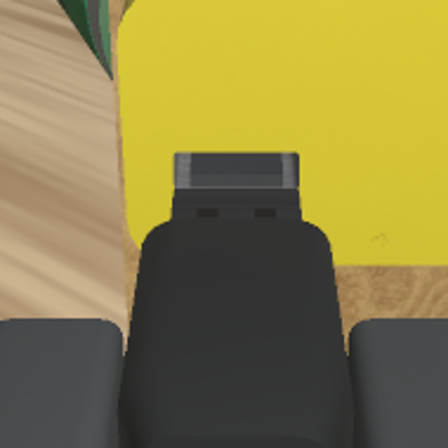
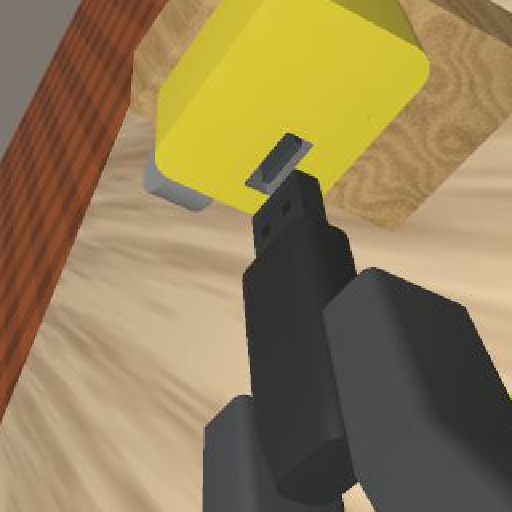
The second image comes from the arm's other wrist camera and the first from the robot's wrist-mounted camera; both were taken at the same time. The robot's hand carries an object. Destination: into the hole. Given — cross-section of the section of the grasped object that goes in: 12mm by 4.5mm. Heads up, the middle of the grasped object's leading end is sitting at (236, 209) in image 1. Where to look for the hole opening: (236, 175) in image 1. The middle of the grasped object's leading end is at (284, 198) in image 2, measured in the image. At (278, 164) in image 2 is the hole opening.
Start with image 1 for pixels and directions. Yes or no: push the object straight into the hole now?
Yes. It's lined up and straight, so guide it straight in.
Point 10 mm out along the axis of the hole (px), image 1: (236, 218)
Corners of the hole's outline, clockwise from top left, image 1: (172, 151), (300, 151), (298, 199), (174, 199)
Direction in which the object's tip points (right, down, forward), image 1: [0.00, -0.56, 0.83]
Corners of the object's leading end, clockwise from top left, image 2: (294, 166), (319, 178), (274, 228), (250, 217)
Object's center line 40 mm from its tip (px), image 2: (325, 451)
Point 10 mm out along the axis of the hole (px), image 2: (285, 208)
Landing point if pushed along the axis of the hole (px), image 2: (278, 165)
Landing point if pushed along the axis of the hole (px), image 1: (236, 177)
